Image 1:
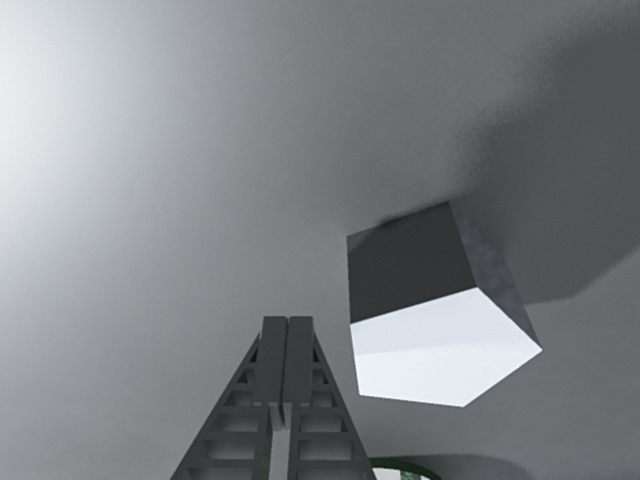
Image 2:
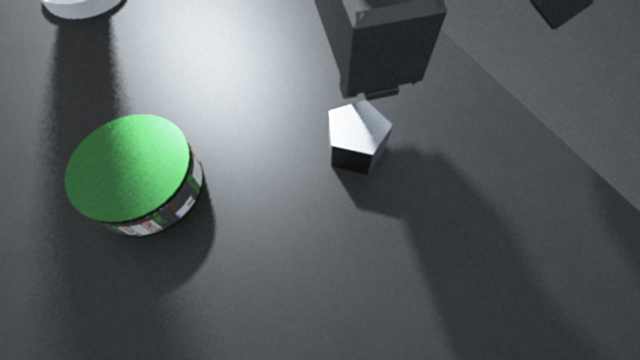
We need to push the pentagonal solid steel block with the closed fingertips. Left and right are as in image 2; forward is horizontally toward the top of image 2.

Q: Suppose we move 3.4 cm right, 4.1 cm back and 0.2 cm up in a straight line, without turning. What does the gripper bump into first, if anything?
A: The pentagonal solid steel block
